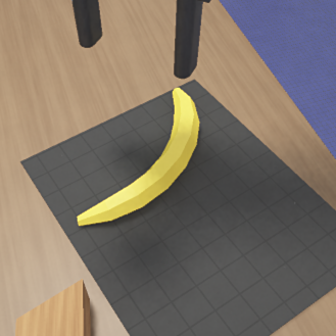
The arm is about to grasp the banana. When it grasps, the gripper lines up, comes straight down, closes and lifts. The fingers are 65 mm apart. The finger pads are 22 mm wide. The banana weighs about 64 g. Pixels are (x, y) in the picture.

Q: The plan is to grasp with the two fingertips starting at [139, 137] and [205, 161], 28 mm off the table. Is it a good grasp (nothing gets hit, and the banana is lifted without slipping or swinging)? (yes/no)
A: no
